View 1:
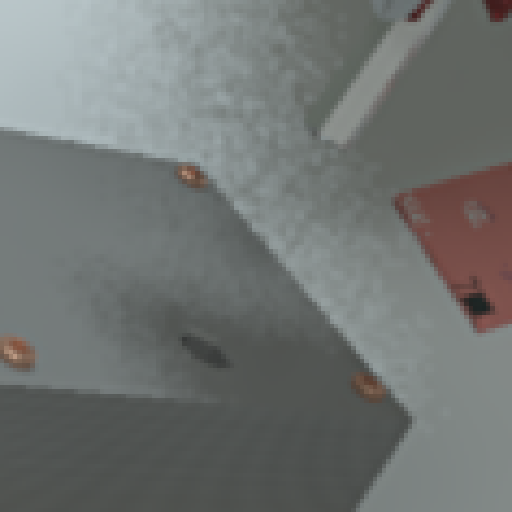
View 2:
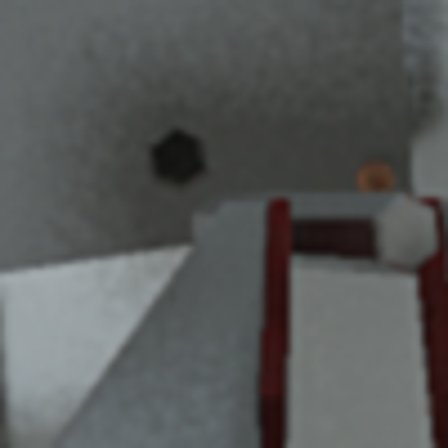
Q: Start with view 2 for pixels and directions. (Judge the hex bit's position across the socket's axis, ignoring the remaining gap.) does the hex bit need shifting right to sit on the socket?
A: yes
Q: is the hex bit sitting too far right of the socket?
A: no
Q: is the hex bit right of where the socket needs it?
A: no
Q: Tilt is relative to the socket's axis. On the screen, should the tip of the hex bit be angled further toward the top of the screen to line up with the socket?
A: Yes
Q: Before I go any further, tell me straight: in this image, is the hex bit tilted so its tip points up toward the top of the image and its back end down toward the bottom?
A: No
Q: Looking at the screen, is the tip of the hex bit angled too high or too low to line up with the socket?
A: Too low
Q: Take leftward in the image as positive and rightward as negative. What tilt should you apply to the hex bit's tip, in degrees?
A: -17°
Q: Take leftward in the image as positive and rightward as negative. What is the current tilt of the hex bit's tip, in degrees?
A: 17°
